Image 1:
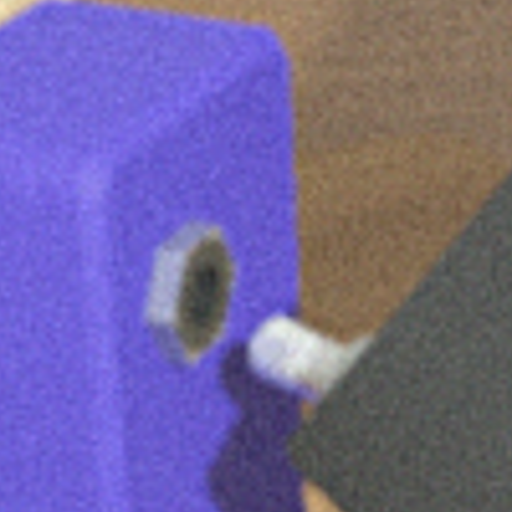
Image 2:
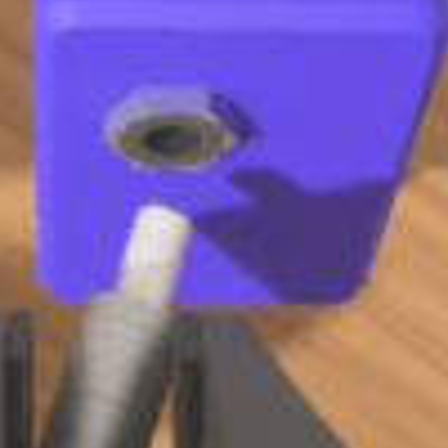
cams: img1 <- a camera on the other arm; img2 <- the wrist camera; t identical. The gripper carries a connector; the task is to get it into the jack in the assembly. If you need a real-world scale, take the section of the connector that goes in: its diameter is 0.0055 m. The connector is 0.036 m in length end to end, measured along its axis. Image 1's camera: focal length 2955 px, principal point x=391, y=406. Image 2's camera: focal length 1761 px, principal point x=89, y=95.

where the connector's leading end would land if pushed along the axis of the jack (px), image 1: x=205, y=332
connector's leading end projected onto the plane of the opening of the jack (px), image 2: x=167, y=159
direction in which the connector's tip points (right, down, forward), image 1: [-0.75, -0.38, 0.54]
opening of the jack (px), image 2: x=171, y=141
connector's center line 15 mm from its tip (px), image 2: x=123, y=354
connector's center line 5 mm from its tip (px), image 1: x=305, y=363
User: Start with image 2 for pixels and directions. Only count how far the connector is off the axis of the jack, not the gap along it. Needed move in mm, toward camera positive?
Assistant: 3.6 mm
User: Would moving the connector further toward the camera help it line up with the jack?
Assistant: Yes
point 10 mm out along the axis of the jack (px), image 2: x=172, y=232
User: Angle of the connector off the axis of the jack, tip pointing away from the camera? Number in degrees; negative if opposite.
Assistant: -5
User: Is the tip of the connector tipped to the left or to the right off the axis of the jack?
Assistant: right
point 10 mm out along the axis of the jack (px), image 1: x=304, y=312
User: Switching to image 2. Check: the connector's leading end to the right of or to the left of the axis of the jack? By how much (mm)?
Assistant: left, 0.4 mm
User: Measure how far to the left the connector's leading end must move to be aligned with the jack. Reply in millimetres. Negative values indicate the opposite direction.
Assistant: -0.4
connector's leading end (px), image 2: x=167, y=212
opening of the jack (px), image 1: x=204, y=295
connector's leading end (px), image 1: x=264, y=343
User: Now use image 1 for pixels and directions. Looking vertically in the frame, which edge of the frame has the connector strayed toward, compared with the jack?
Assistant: The bottom edge
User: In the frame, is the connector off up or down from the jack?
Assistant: down
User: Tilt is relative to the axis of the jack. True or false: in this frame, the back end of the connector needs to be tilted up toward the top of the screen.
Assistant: True
